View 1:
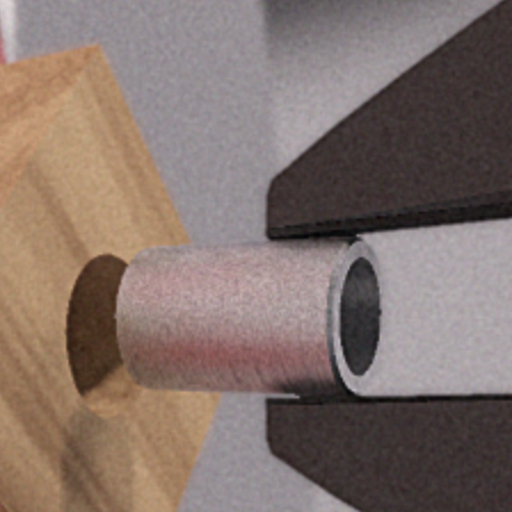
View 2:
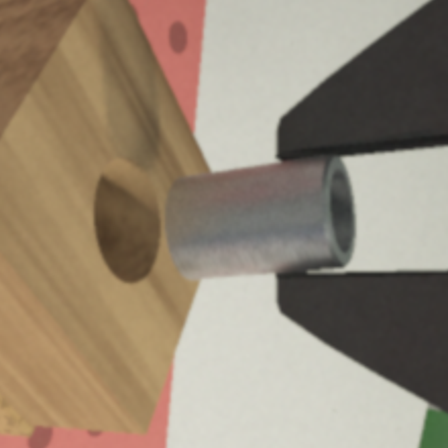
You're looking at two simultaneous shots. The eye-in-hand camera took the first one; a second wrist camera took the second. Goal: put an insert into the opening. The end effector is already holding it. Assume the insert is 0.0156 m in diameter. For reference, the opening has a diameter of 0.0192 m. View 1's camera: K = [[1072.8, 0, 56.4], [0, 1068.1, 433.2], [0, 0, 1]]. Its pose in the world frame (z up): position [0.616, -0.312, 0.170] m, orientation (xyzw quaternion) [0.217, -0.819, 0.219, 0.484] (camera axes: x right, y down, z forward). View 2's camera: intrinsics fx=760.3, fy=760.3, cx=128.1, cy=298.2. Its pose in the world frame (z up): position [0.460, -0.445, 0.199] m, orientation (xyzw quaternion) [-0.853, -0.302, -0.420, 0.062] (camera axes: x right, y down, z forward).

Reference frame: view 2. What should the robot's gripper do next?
Move the insert 1.9 mm up in the image and 4.0 mm towards the camera. Then push it straight in.
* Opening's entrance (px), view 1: (111,336)
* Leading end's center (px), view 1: (154,318)
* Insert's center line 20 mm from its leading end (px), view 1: (330,317)
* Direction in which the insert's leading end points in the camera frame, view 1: [-0.81, -0.06, 0.58]
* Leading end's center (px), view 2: (189,228)
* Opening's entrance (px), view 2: (129,220)
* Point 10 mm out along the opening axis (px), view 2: (187,215)
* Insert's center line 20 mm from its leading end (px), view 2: (319,213)
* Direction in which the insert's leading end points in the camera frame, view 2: [-0.86, 0.06, 0.51]
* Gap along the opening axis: 8.0 mm
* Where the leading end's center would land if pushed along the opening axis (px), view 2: (143,232)
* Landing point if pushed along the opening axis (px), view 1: (92,321)
